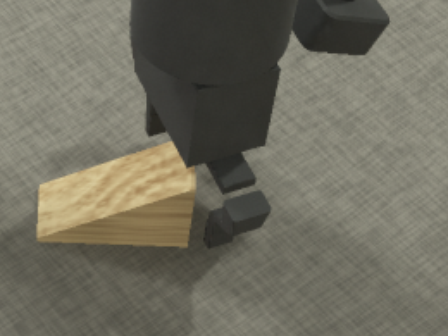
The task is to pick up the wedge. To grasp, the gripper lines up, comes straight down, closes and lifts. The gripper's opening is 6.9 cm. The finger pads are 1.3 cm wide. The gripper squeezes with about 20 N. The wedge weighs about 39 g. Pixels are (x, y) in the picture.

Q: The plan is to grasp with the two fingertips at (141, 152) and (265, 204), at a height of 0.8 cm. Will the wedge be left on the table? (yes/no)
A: yes
